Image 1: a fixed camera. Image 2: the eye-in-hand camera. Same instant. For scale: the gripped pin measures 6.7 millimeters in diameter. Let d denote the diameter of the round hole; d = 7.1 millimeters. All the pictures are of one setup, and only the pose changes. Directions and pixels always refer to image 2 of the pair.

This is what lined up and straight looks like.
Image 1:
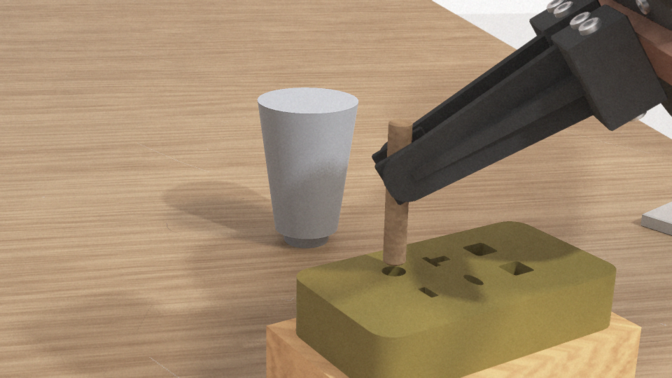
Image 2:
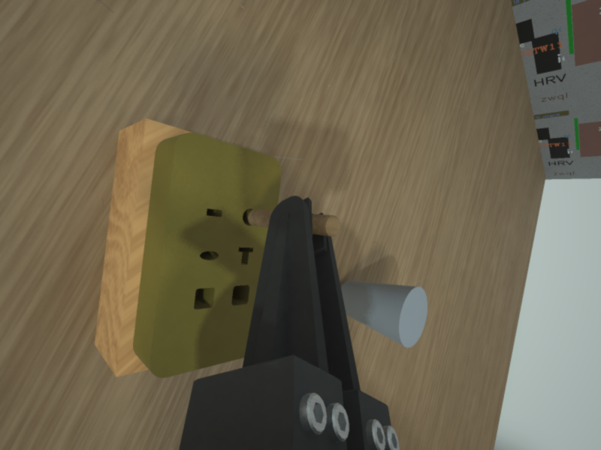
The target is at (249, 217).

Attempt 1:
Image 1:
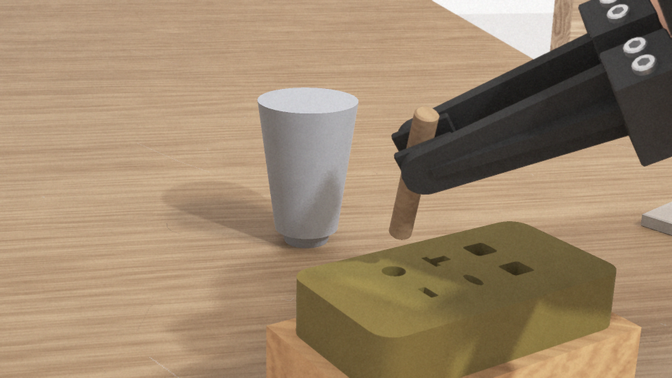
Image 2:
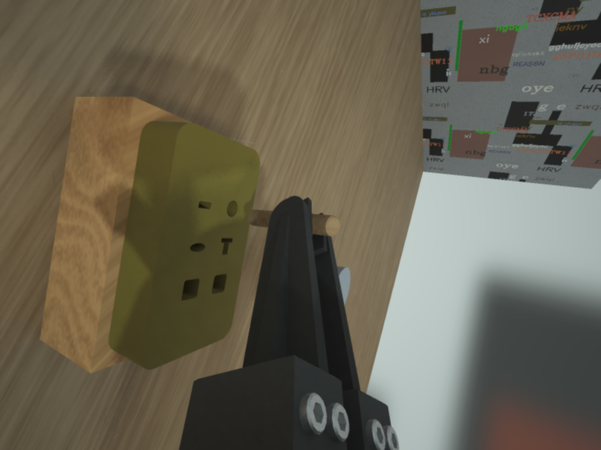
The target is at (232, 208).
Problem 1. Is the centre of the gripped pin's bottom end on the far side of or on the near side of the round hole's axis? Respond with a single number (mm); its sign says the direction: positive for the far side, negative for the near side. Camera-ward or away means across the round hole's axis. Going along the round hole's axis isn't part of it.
0.3
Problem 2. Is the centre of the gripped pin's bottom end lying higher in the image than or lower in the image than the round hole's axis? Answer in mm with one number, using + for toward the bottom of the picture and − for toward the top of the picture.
1.8
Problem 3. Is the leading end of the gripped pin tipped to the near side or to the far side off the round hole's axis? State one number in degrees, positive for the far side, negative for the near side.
19
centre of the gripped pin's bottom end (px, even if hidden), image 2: (253, 217)
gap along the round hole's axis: 11.4 mm

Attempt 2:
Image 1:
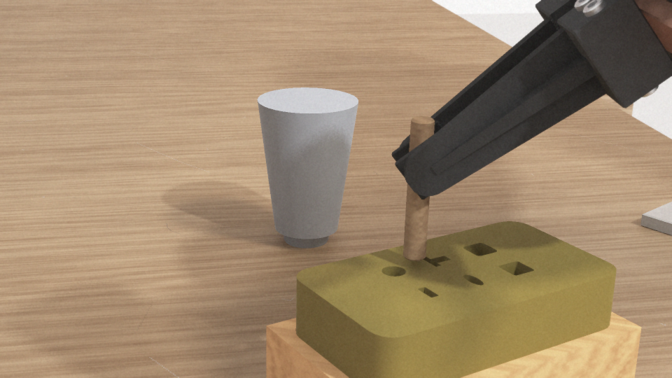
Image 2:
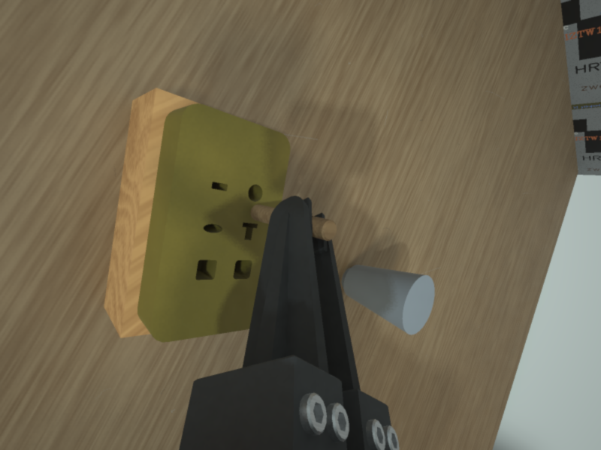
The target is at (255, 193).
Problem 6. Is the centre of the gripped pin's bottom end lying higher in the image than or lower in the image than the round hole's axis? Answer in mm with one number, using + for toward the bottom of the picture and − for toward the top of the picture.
7.7
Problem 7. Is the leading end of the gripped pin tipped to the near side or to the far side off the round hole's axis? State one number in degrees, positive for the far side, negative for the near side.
0
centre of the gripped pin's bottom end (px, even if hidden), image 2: (256, 212)
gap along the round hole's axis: 2.5 mm

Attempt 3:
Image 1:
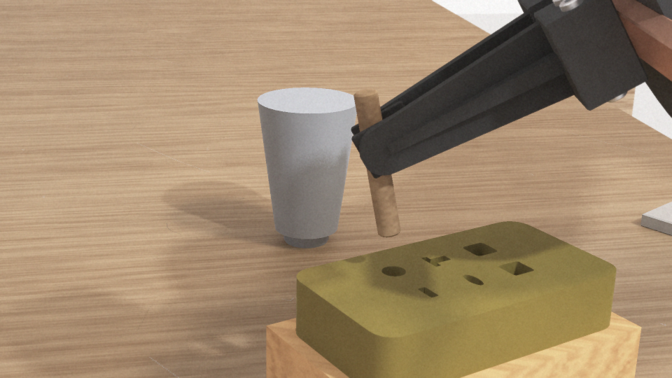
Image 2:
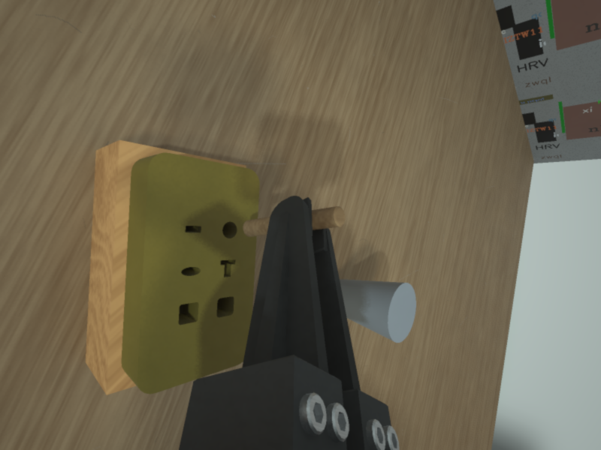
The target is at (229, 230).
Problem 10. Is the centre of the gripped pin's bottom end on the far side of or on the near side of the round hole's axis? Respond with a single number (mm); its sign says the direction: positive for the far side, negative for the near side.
0.8
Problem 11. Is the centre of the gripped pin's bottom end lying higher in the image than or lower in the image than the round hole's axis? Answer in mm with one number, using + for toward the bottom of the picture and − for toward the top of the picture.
-1.4
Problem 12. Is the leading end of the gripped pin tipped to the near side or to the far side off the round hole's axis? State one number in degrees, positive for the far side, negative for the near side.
-6
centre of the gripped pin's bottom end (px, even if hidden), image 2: (248, 228)
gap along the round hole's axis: 11.8 mm

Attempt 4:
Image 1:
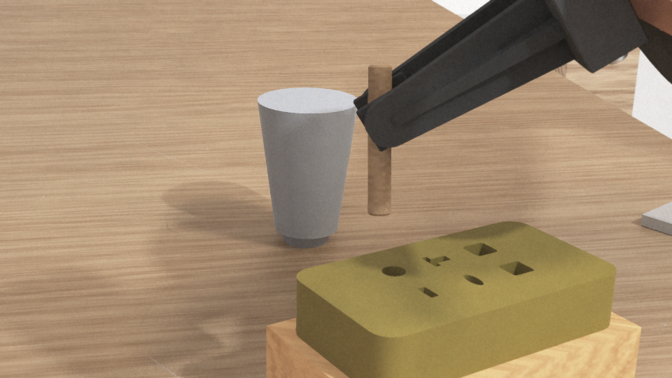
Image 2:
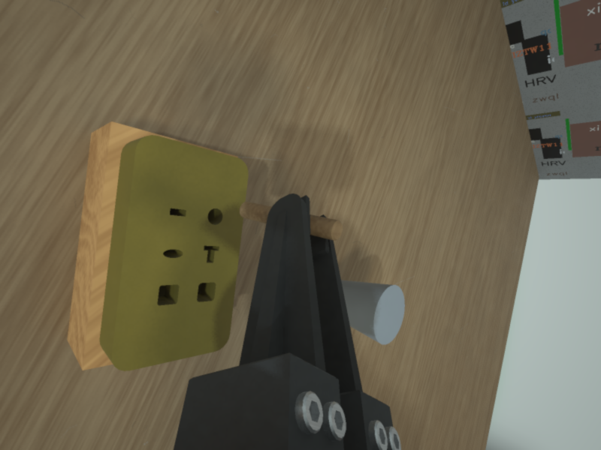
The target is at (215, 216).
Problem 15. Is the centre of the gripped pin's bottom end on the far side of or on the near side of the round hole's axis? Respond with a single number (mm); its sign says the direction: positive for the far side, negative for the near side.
2.7
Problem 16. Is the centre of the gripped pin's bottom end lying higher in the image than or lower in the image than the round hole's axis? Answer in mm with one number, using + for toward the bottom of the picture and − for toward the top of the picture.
-4.1
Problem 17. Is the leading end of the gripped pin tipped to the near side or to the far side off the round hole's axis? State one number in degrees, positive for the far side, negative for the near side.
-11
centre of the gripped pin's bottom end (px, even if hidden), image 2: (244, 209)
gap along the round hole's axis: 17.6 mm
